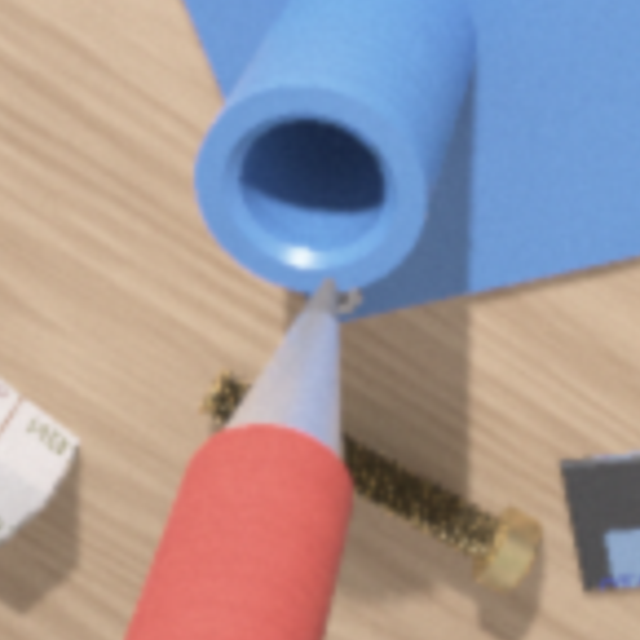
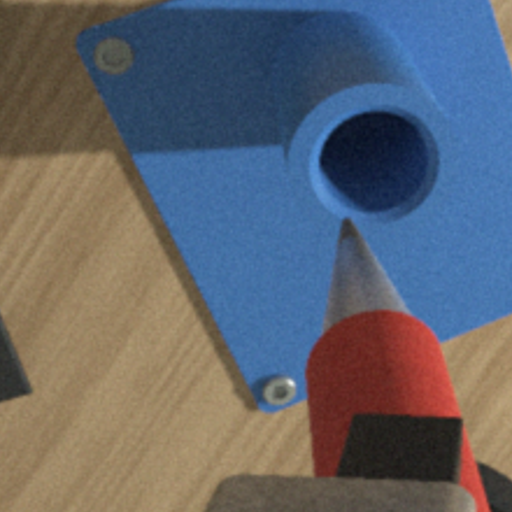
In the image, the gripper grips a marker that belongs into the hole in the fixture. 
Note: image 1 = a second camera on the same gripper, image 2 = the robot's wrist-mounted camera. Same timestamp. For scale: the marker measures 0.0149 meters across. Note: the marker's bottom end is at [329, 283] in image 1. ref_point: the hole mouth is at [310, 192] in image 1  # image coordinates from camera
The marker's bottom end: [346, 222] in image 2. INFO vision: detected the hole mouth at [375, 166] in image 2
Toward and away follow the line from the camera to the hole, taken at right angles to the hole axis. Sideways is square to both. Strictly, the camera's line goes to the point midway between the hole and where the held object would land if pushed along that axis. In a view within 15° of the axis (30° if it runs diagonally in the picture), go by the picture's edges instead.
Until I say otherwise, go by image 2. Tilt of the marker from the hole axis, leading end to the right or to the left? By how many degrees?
2 deg right

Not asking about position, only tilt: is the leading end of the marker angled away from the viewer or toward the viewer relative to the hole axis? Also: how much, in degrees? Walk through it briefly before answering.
If it were straight, the marker would be seen about 25° from end-on
It's seen about 27° from end-on
Its back end leans 27 - 25 = 2° away from the viewer, so its leading end points toward the viewer
Answer: 2 deg toward

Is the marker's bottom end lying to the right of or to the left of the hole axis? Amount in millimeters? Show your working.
Leading end at [346, 222], hole at [375, 166]
Gap along the axis ≈ 10.3 mm
Pushed straight in, it lands at [339, 193]
Its miss has a component of 43.1 px to the left
Scale that way ≈ 6.86 px/mm
Offset = 43.1 / 6.86 = 6.3 mm
Answer: 6.3 mm left

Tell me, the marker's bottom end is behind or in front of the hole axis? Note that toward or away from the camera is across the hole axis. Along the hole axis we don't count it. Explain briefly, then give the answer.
Image 2: leading end at [346, 222], hole at [375, 166]
Image 1: leading end at [329, 283], hole at [310, 192]
Let g be the gap along the axis, d the offset away from image 2's camera, and s the offset to the right in image 2
s ≈ -6.3 mm
In image 2 it looks 6.0 mm out along the axis: 0.38 g + 0.92 d + 0.05 s = 6.0
In image 1 it looks 8.1 mm out along the axis: 0.49 g - 0.53 d - 0.69 s = 8.1
Solving: g = 10.4 mm, d = 2.6 mm
Answer: Behind
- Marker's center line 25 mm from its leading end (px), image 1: [289, 422]
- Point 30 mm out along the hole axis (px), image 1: [245, 334]
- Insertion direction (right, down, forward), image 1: [0.03, -0.44, 0.90]
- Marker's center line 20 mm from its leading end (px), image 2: [361, 295]
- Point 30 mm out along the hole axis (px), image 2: [408, 254]
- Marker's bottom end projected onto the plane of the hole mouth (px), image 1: [347, 238]

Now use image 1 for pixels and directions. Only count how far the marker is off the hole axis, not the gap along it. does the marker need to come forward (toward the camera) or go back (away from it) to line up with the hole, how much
forward, 3.6 mm

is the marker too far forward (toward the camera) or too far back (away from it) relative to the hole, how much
too far back, 3.6 mm
